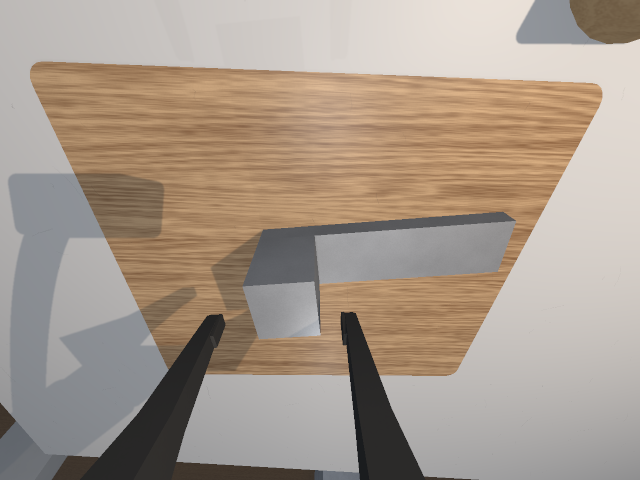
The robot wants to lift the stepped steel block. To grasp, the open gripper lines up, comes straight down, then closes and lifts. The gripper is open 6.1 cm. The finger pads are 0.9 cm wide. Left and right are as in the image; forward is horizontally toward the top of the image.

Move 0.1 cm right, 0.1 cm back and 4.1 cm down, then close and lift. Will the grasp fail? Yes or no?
No
